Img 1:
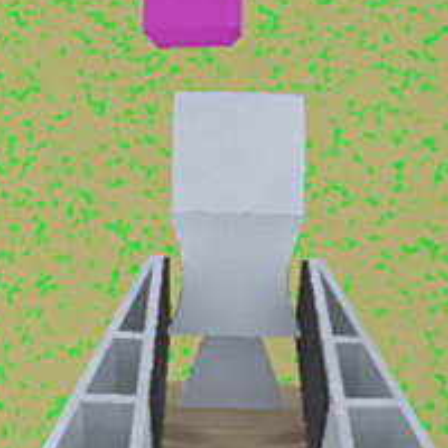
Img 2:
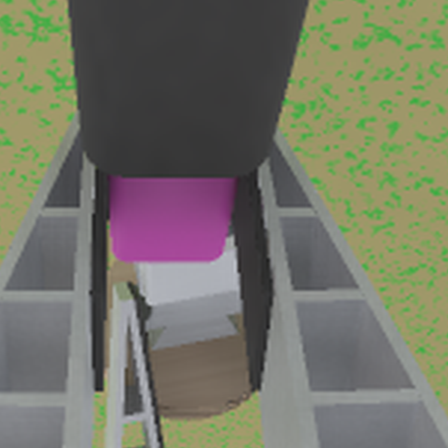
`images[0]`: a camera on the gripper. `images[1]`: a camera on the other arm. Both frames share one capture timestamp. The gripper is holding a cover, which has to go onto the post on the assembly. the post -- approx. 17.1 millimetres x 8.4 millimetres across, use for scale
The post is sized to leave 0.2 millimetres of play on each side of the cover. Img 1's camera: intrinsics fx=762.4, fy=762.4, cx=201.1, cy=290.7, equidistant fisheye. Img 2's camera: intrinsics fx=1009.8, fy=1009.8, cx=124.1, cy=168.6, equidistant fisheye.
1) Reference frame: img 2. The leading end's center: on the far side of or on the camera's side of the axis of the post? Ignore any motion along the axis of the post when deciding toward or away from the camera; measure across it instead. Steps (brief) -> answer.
Img 2: leading end at (207, 215), post at (167, 241)
Img 1: leading end at (238, 99), post at (192, 45)
Let g be the gap along the axis, d the offset away from img 2's camera, and s the offset to the right in img 2
s ≈ 5.8 mm
In img 2 it looks -4.8 mm out along the axis: 0.38 g - 0.93 d + 0.05 s = -4.8
In img 1 it looks 9.6 mm out along the axis: 0.97 g + 0.22 d - 0.08 s = 9.6
Solving: g = 8.4 mm, d = 8.9 mm
Final answer: far side

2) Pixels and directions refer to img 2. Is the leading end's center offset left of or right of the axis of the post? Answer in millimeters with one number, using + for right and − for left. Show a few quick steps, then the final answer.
Leading end at (207, 215), post at (167, 241)
Gap along the axis ≈ 8.3 mm
Pushed straight on, it lands at (211, 194)
Its miss has a component of 37.4 px right
Scale that way ≈ 6.46 px/mm
Offset = 37.4 / 6.46 = 5.8 mm
Final answer: 5.8

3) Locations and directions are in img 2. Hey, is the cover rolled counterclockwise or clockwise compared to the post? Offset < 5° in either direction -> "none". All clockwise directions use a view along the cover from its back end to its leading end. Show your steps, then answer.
Across its leading end, its midline runs from (140, 227) to (273, 203)
Matched to the post, that would run from (138, 215) to (275, 215)
So it's rolled about 11° clockwise
Final answer: clockwise

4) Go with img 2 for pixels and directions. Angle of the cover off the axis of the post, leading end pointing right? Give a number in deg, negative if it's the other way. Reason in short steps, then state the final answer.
Leading end at (207, 215)
50 mm back along its center line: (191, 310)
If it were straight, that would be at (191, 310)
The difference has a component of 0.0 px left
At about 4.77 px/mm, that's 0.0 / 4.77 = 0.0 mm
Its back end leans asin(0.0 / 50) = 0° that way
Final answer: 0
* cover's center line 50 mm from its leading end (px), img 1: (232, 375)
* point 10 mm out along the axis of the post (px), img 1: (191, 101)
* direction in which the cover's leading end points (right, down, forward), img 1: [0.02, -1.00, -0.08]
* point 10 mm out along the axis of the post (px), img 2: (165, 264)
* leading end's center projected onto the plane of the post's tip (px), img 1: (239, 54)
